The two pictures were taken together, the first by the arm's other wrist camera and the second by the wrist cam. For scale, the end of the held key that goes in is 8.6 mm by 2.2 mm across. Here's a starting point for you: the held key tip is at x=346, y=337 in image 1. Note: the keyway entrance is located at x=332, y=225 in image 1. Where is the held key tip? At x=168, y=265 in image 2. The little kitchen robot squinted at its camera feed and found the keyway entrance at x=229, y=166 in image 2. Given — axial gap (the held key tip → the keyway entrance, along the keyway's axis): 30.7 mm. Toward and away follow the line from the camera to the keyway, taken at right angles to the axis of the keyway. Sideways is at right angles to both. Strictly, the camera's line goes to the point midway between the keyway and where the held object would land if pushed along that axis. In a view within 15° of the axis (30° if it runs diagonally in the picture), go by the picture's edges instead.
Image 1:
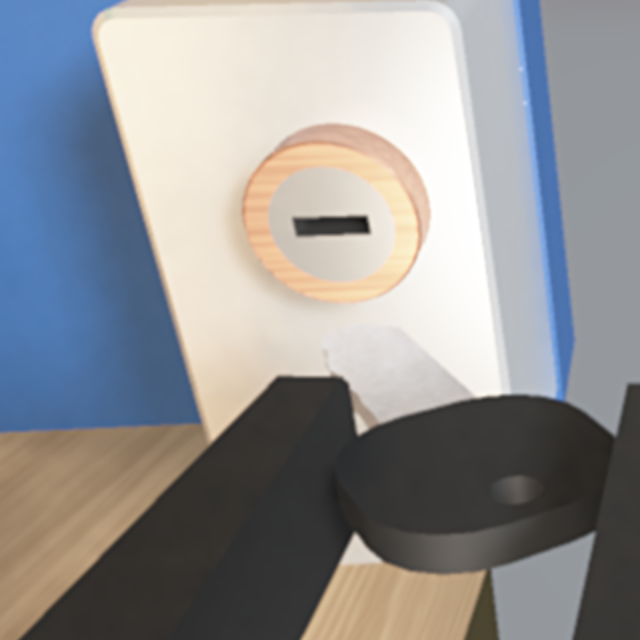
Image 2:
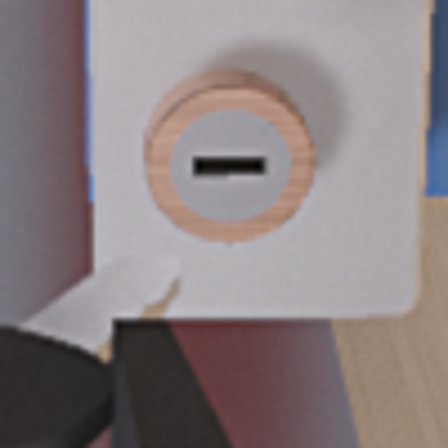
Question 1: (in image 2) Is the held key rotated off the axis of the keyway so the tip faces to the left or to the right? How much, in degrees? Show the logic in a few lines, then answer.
Tip at x=168, y=265
30 mm back along its center line: x=7, y=386
If it were straight, that would be at x=184, y=399
The difference has a component of 174.6 px to the left
At about 11.16 px/mm, that's 174.6 / 11.16 = 15.6 mm
Its tail end leans asin(15.6 / 30) = 31° that way, so its tip points to the right
=> right, 31 deg
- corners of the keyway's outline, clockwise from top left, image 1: x=291, y=217, x=368, y=214, x=371, y=234, x=296, y=237
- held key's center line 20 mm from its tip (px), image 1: x=423, y=414
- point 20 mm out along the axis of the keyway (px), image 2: x=244, y=226
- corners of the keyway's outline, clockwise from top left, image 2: x=193, y=157, x=266, y=155, x=266, y=175, x=193, y=176
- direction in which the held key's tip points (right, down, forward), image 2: [0.59, -0.29, 0.76]
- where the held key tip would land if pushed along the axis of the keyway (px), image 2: x=156, y=167
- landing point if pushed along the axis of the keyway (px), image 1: x=407, y=223
